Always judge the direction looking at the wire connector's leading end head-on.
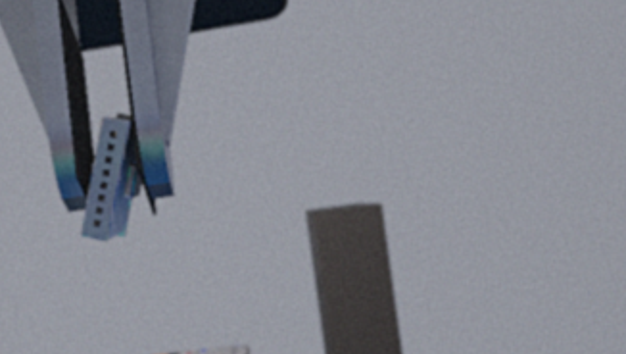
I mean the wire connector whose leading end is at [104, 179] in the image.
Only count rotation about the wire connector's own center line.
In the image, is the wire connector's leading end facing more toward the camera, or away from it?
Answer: Toward

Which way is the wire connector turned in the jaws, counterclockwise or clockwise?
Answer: Clockwise

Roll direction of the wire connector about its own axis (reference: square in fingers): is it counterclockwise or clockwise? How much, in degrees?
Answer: Clockwise, 20 deg
